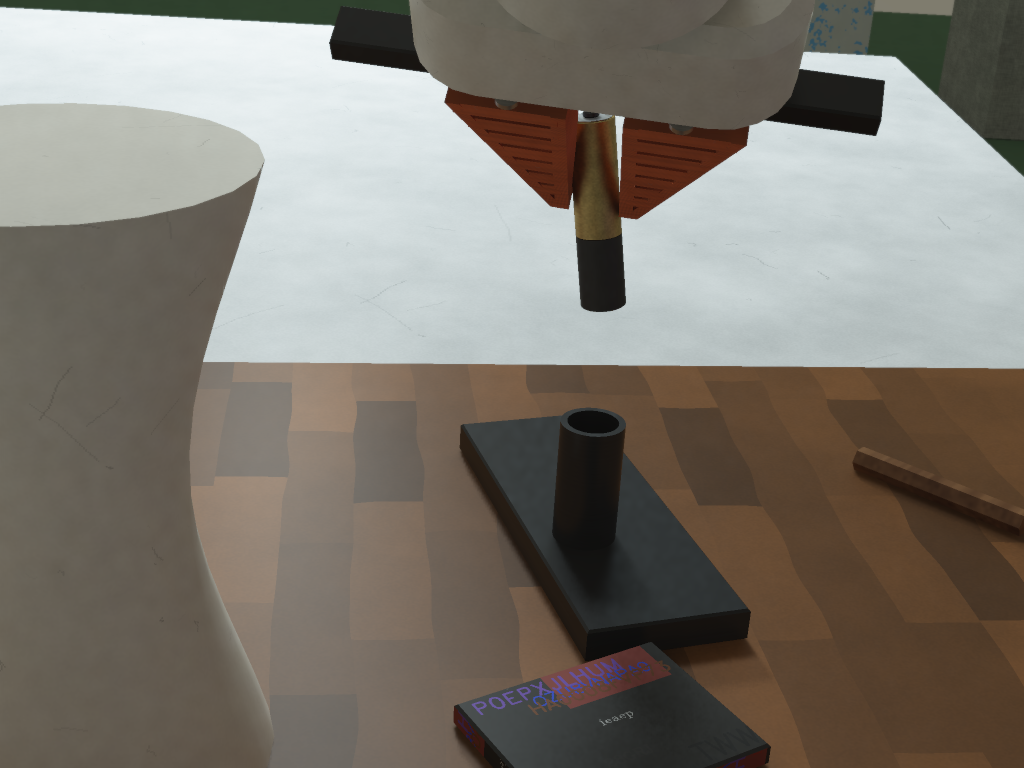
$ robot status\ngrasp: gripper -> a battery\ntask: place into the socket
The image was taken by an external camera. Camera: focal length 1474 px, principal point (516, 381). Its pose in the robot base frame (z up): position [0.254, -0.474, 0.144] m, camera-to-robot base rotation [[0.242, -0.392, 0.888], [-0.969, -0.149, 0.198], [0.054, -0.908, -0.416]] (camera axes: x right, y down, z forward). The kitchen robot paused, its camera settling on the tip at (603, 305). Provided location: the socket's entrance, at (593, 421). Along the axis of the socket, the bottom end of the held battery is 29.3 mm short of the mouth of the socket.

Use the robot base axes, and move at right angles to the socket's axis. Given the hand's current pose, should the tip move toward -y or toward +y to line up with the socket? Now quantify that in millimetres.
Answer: 0.2 mm -y
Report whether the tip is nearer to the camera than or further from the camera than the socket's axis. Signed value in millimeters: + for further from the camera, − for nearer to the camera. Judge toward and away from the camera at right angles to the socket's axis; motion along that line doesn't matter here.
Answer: 1.7
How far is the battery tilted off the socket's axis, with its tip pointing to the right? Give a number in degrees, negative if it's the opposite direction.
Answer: 8
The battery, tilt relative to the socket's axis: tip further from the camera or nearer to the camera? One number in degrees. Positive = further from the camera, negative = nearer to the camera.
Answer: -2
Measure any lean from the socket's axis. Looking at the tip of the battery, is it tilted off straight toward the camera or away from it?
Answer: Toward
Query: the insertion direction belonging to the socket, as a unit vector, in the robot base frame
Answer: [0.00, 0.00, -1.00]
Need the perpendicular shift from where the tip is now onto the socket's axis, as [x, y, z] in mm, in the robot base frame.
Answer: [-1.7, -0.2, 0.0]
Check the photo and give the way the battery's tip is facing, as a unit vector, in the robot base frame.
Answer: [-0.01, -0.14, -0.99]
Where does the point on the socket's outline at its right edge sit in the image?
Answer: (619, 424)
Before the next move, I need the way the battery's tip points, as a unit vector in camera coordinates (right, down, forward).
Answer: [0.08, 0.92, 0.38]
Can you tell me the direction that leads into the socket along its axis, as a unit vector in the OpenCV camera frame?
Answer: [-0.05, 0.91, 0.42]
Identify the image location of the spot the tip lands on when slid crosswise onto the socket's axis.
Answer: (602, 307)
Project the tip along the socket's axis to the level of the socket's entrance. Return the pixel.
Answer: (593, 418)
